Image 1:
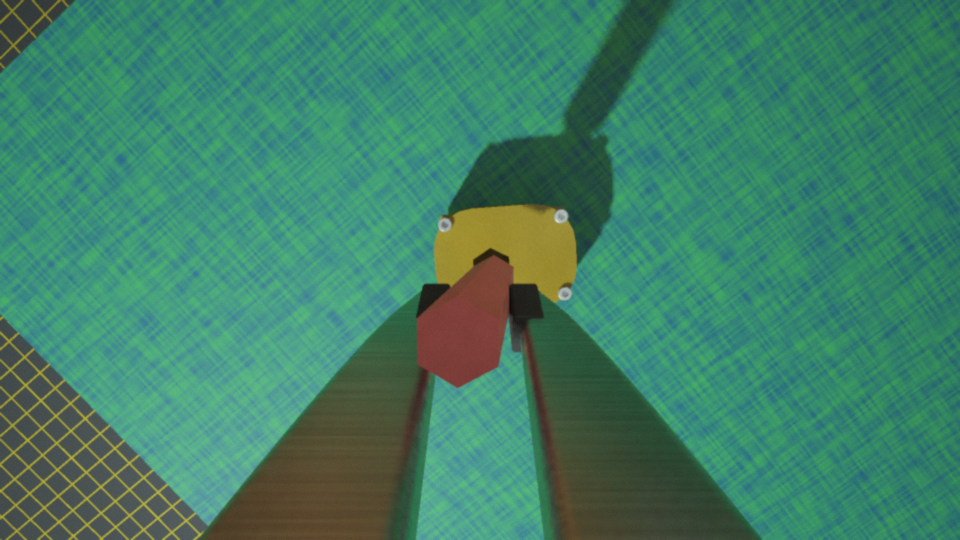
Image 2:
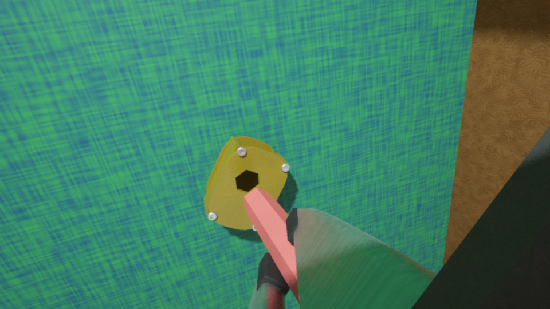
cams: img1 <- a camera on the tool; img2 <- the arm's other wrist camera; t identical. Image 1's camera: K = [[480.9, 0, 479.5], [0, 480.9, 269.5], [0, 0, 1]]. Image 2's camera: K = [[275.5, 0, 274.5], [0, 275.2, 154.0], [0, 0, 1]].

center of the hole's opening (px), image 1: (491, 268)
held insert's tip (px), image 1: (493, 278)
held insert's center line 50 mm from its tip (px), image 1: (479, 302)
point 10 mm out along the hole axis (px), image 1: (492, 272)
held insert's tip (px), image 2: (256, 201)
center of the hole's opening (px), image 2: (247, 181)
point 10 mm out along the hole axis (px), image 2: (250, 188)
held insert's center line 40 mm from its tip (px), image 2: (284, 240)
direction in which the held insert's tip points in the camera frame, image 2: [-0.36, -0.27, 0.89]
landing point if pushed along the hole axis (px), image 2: (247, 181)
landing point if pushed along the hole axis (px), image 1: (491, 268)

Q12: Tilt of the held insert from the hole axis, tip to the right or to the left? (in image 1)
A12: right

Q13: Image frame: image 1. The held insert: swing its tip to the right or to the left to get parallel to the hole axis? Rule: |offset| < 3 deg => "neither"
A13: left

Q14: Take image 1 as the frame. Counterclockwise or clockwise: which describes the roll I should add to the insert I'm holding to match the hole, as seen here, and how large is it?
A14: Counterclockwise, 4°.

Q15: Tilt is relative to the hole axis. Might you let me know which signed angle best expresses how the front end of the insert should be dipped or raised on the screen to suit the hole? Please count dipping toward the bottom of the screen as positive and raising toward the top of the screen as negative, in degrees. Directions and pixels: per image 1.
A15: -2°

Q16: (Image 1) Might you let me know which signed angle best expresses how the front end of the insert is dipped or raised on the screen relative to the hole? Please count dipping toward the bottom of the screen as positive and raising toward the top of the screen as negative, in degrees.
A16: +2°

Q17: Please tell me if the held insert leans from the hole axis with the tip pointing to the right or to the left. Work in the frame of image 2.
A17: left

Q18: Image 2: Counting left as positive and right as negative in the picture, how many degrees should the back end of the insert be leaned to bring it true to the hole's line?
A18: 5°

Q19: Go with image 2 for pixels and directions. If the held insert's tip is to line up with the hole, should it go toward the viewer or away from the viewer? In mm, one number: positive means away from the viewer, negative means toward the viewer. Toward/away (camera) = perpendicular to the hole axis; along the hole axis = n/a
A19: -0.2
